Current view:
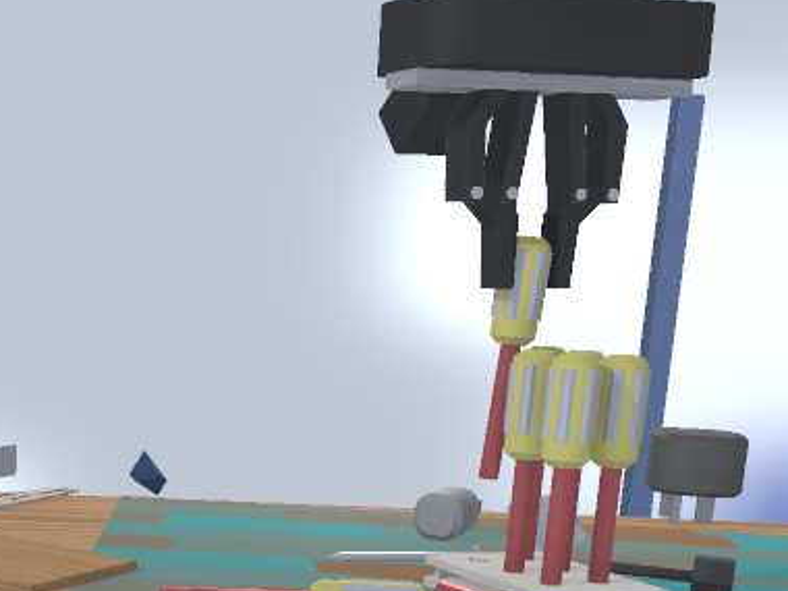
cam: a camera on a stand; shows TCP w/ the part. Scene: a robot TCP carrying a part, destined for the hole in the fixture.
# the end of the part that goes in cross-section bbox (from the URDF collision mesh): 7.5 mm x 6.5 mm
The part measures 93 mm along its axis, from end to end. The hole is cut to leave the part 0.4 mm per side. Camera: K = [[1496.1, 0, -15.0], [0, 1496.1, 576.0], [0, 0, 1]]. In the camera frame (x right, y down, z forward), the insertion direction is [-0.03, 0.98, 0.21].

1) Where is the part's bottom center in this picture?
(488, 478)
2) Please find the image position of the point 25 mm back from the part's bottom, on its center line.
(498, 415)
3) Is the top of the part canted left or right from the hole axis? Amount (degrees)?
Right, 3 degrees
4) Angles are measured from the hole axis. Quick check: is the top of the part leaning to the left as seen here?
No.
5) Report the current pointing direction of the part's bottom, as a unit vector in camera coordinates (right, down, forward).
[-0.10, 0.97, 0.20]
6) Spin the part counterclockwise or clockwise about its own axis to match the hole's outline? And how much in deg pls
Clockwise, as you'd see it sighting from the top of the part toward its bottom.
Unclear from this view: somewhere between 19 degrees clockwise and 29 degrees counterclockwise. I'd look again from closer, or from another side.
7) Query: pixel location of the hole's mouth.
(479, 559)
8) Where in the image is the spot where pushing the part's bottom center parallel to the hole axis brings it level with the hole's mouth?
(479, 560)
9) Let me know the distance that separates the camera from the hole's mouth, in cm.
62.9 cm
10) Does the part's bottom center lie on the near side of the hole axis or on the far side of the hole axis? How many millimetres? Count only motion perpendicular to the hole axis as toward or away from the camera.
Hard to tell from this view: probably between 14.0 mm to the near side and 6.0 mm to the far side. A closer look or another angle would help.
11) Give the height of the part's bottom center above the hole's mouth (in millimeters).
32.8 mm
